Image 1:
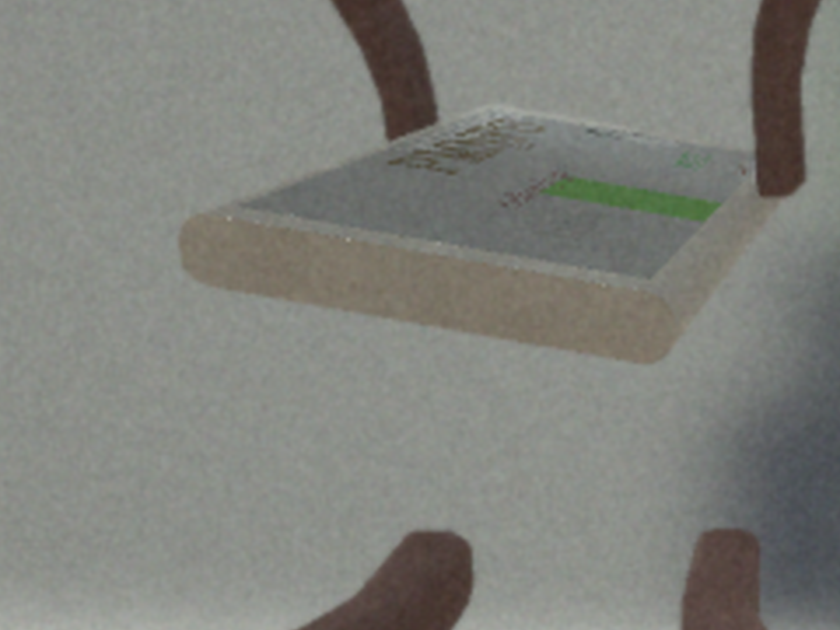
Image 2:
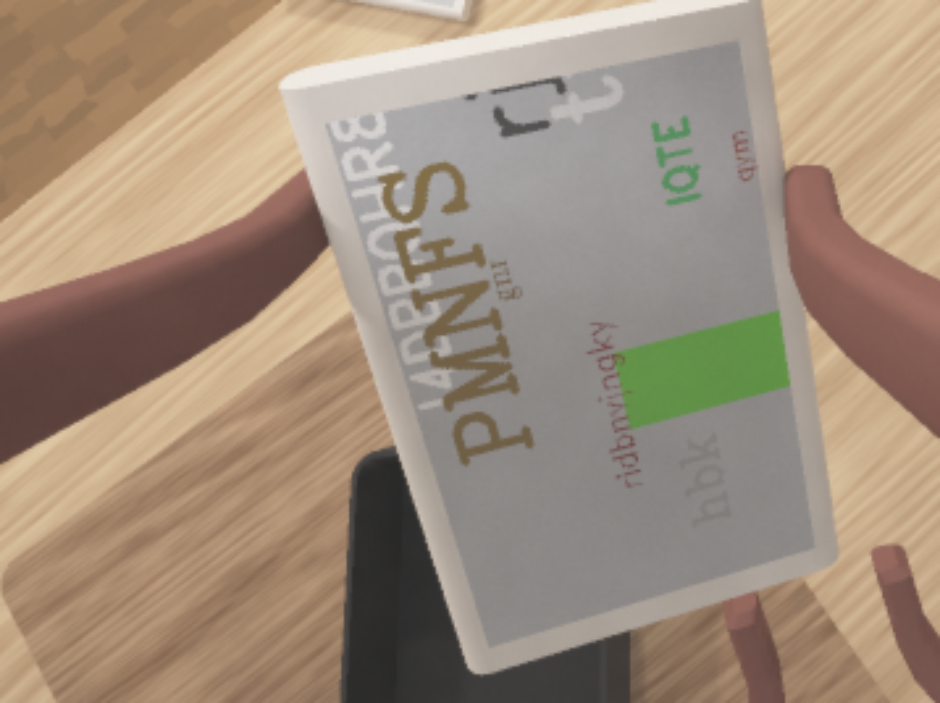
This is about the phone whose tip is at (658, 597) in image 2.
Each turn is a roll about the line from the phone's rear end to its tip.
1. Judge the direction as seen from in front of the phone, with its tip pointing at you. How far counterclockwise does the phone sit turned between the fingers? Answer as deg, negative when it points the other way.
-13
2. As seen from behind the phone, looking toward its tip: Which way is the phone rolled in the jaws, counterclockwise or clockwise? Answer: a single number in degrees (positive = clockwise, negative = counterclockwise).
-13
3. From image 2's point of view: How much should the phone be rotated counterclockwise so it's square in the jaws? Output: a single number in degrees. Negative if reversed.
-13
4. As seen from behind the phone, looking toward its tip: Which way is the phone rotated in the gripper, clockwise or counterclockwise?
counterclockwise
